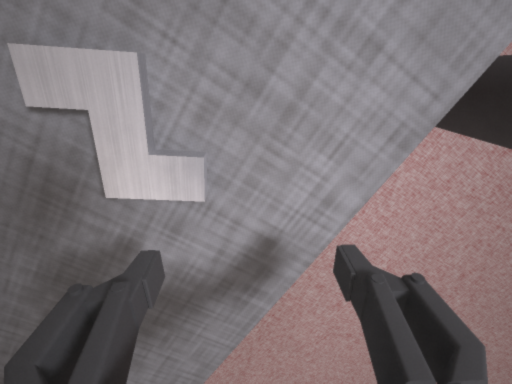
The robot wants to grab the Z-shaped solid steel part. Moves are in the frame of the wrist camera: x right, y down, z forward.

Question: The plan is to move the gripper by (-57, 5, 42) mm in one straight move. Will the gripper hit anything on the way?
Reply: No

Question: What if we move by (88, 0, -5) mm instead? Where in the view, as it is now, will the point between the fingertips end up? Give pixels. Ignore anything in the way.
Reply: (445, 263)

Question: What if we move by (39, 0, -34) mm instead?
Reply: (363, 288)

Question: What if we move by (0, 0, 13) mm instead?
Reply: (250, 254)

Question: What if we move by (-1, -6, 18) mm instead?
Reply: (249, 241)
